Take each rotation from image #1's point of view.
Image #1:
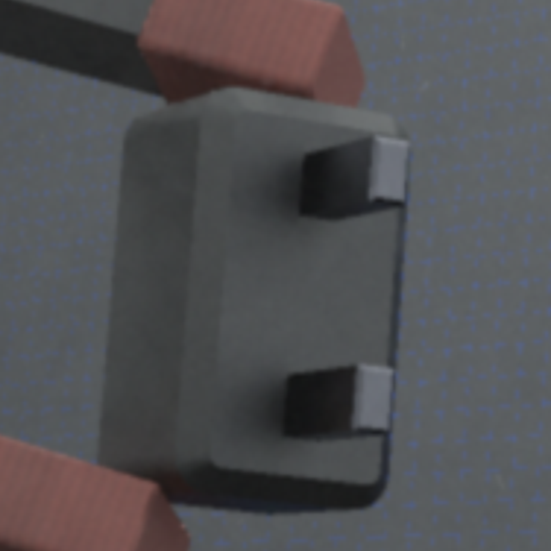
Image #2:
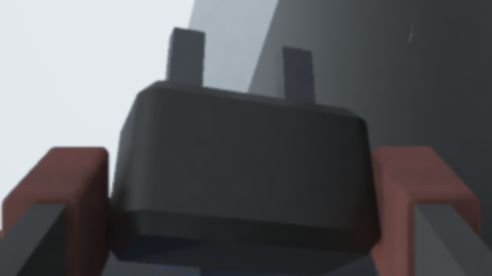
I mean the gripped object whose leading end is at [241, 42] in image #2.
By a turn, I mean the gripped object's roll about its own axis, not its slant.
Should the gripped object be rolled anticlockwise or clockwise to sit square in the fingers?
clockwise
